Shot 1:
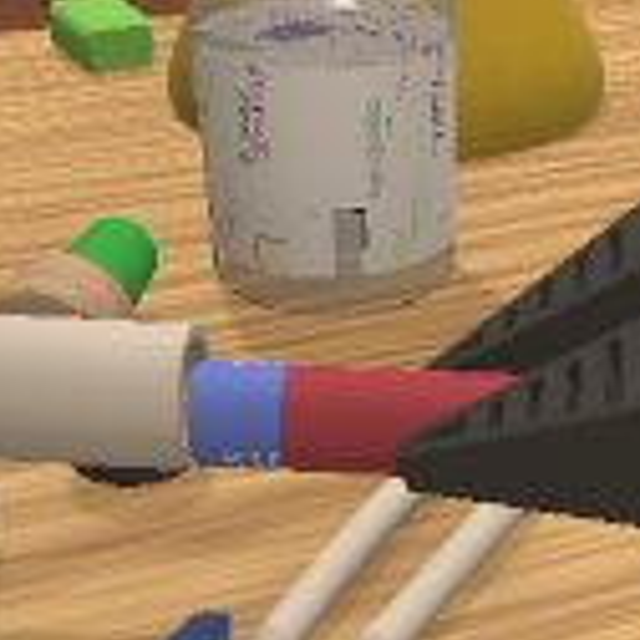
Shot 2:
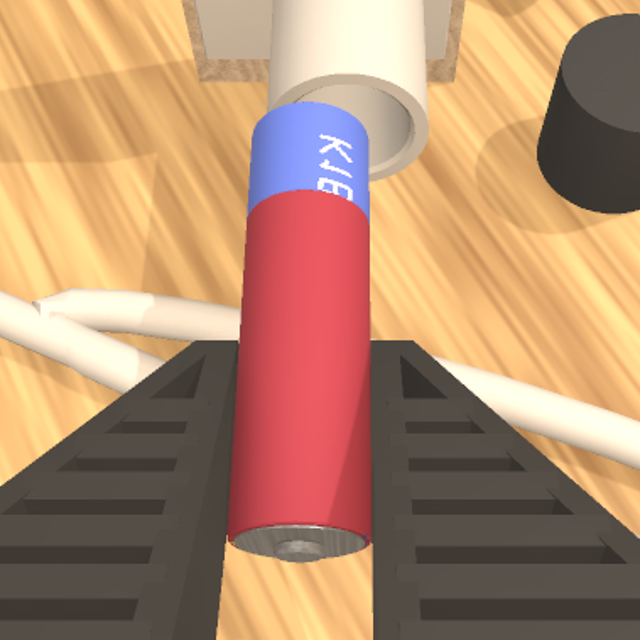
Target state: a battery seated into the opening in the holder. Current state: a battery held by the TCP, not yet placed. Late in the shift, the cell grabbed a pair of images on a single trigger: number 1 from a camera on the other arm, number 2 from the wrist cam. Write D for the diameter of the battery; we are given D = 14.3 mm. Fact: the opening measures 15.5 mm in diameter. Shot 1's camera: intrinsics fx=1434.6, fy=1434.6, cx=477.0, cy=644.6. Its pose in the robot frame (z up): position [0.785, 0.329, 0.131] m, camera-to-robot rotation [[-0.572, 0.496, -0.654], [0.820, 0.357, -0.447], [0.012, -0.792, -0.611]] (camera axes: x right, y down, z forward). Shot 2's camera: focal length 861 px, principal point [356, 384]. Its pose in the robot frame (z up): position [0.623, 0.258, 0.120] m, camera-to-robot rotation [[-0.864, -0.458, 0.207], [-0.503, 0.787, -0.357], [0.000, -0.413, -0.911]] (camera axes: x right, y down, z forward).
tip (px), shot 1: [198, 413]
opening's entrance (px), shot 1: [197, 397]
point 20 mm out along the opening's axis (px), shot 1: [340, 405]
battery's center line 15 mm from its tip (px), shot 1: [307, 418]
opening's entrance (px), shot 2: [347, 133]
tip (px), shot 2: [310, 140]
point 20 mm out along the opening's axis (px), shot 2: [346, 272]
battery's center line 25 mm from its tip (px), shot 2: [305, 320]
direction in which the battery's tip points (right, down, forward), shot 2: [0.00, -0.91, 0.41]
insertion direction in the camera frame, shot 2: [0.00, -0.91, 0.41]
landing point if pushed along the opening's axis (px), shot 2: [310, 132]
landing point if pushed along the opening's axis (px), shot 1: [189, 412]
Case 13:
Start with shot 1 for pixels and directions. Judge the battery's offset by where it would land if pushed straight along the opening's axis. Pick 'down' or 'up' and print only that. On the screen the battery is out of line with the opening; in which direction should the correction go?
up
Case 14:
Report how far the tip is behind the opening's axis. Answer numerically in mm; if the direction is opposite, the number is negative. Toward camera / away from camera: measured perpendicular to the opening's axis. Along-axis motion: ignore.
-4.0
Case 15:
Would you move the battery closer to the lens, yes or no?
No
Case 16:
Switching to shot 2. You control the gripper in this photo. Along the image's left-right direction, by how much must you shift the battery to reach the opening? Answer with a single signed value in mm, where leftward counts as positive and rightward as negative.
-4.5 mm
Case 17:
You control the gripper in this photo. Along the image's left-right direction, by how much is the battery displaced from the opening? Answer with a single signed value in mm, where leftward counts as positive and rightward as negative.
+4.5 mm
